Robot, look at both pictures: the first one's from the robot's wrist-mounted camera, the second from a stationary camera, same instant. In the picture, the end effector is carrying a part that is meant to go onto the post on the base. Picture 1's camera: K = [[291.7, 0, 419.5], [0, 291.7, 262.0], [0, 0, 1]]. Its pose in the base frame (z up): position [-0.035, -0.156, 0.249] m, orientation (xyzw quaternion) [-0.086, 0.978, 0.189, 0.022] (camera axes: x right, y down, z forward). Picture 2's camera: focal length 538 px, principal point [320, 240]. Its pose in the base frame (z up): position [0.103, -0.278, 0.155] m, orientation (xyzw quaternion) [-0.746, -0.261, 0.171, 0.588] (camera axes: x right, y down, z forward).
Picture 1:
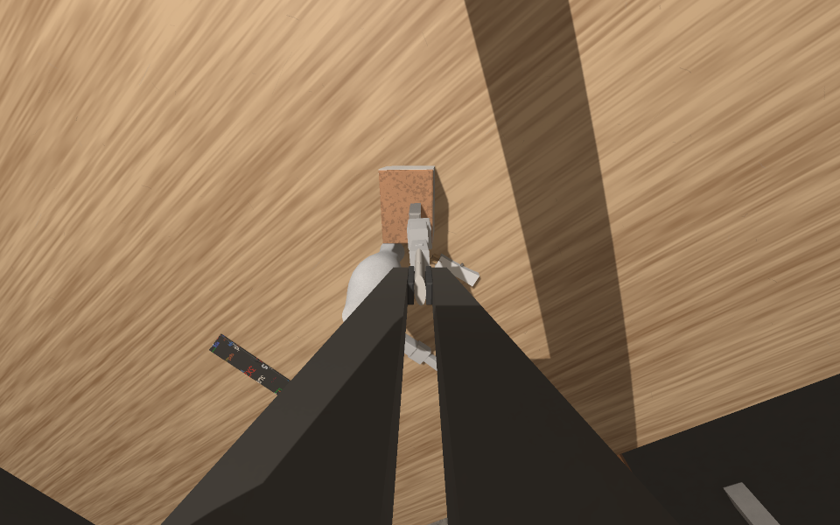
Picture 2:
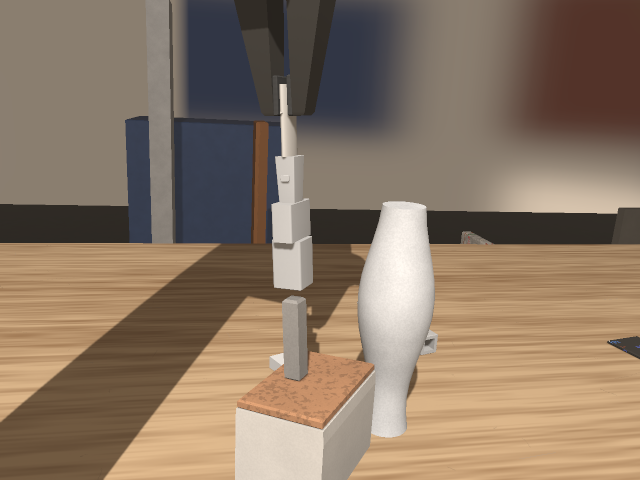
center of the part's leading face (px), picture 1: [419, 228]
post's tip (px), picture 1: [414, 219]
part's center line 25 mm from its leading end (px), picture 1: [419, 241]
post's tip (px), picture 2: [294, 297]
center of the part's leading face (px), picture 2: [293, 285]
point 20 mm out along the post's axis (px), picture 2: [292, 250]
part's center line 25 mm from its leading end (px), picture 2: [291, 226]
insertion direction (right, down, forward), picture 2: [0.02, 0.98, 0.22]
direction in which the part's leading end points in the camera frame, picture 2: [0.02, 0.98, 0.21]
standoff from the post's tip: 3.8 mm
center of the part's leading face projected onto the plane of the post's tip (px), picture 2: [293, 293]
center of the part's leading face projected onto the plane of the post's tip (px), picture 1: [419, 227]
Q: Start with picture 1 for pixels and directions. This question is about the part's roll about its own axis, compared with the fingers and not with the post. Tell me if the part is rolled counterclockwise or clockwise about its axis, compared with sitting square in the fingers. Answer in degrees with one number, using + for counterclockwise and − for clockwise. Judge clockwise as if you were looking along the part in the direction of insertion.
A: 4
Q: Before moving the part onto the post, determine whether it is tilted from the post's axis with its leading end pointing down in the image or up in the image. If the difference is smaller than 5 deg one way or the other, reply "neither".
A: neither
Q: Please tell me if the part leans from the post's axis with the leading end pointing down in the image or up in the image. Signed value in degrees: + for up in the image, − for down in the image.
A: 0
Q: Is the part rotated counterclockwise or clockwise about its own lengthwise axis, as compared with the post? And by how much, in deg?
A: 3 deg counterclockwise
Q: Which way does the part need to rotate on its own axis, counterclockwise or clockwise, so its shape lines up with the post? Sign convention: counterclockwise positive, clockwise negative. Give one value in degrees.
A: -3
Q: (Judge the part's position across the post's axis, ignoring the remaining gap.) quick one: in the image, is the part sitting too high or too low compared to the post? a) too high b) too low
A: b
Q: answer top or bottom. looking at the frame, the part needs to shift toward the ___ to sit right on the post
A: top
